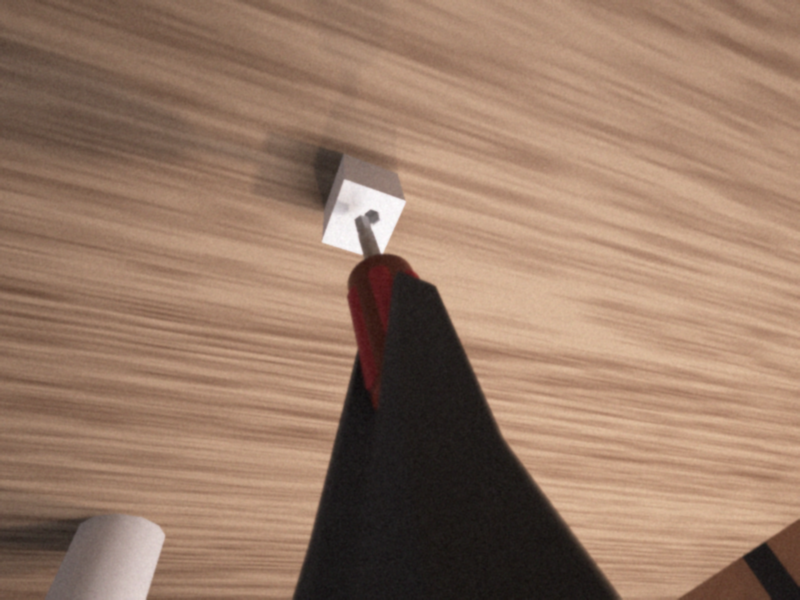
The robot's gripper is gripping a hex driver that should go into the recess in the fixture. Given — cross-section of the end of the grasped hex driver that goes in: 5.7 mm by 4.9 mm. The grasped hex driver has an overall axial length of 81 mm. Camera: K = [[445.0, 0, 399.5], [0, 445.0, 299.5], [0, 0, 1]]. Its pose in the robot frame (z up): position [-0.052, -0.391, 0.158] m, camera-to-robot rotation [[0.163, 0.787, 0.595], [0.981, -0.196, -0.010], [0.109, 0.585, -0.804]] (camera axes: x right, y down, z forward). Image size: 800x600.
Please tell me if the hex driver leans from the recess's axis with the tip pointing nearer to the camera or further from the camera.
nearer
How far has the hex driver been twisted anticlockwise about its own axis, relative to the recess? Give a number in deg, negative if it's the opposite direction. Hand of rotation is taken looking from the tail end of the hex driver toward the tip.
-2
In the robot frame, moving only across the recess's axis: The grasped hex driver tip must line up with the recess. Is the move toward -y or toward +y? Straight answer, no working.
+y
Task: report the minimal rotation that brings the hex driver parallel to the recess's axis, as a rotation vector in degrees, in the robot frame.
[6, -4, 0]
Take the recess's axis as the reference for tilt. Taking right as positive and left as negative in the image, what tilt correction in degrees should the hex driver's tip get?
6°
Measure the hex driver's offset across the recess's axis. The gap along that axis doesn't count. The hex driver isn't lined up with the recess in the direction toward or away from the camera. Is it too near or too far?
Too near
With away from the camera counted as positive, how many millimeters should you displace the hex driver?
2.0 mm
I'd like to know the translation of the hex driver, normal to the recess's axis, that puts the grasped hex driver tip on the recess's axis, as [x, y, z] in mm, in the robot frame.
[2.4, 3.6, 0.0]
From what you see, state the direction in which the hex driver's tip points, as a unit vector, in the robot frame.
[-0.06, -0.10, -0.99]
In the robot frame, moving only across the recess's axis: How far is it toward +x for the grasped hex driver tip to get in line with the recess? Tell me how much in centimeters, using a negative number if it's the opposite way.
+0.24
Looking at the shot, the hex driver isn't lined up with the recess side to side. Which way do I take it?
Right
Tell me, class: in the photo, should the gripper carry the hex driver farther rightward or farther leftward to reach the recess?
It should carry it farther rightward.
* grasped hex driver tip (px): (361, 221)
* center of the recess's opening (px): (371, 217)
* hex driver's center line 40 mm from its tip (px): (383, 288)
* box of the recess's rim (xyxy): [363, 209, 379, 224]
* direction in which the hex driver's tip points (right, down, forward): [-0.22, -0.61, 0.76]
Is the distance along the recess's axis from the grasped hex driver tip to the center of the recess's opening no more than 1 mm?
no
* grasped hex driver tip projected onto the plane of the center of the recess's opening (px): (360, 213)
